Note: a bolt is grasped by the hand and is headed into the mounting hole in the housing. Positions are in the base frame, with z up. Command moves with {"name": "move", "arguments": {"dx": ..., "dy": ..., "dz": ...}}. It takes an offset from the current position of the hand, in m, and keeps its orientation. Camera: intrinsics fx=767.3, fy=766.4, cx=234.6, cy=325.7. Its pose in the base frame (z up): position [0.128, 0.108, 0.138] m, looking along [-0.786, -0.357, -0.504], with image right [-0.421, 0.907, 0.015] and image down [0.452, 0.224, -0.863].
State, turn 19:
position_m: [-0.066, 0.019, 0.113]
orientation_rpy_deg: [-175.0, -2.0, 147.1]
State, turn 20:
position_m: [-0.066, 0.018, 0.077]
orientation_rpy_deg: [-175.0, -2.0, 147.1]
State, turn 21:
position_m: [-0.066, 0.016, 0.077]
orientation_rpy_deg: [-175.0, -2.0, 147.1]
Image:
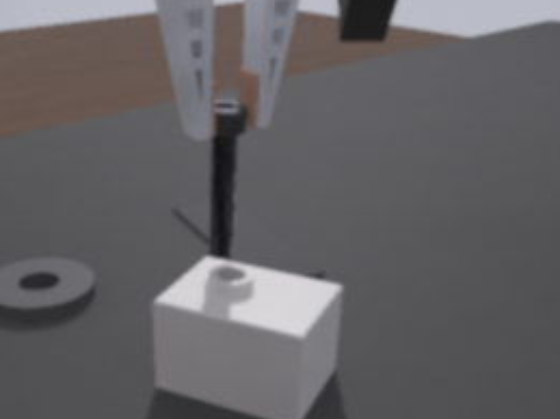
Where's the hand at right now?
[-0.066, 0.016, 0.077]
